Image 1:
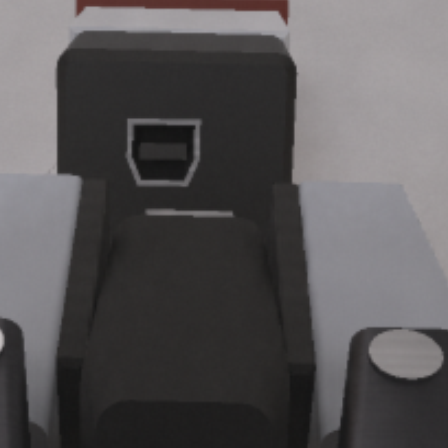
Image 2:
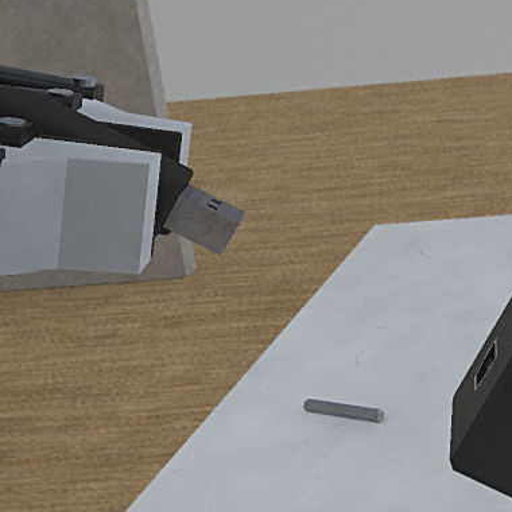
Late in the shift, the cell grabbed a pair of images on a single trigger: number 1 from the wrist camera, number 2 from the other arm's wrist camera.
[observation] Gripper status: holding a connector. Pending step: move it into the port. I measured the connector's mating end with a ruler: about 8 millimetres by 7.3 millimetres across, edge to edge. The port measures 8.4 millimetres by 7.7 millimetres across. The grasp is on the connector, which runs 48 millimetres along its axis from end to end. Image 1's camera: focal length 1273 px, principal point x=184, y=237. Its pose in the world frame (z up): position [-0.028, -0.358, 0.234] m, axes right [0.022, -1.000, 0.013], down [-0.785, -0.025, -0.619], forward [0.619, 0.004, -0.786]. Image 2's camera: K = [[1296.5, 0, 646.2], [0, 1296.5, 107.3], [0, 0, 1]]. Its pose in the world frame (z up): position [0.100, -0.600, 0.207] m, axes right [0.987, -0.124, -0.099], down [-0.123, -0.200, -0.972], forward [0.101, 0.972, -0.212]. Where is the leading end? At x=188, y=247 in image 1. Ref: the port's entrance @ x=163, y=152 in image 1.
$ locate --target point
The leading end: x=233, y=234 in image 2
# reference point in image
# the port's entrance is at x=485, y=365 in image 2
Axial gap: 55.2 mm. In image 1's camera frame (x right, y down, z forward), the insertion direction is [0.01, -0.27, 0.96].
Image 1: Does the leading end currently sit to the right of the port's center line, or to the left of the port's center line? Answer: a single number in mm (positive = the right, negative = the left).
3.8
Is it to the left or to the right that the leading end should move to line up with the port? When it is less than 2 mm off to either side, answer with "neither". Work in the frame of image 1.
left
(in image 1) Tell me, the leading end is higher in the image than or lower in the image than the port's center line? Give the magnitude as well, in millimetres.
higher, 2.4 mm
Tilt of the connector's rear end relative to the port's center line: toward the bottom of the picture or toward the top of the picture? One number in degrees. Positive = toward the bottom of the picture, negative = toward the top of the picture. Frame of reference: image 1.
0
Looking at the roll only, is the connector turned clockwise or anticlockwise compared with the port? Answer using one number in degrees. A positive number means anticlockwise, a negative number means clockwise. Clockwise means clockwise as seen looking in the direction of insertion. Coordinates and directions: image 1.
0
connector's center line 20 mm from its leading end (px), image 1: x=186, y=318
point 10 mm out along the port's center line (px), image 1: x=161, y=168
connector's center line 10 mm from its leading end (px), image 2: x=184, y=210
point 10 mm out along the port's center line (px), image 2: x=441, y=343
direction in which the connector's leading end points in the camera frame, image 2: [0.85, 0.48, 0.21]
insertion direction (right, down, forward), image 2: [0.85, 0.48, 0.21]
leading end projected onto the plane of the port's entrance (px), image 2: x=491, y=362
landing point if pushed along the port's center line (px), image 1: x=191, y=135
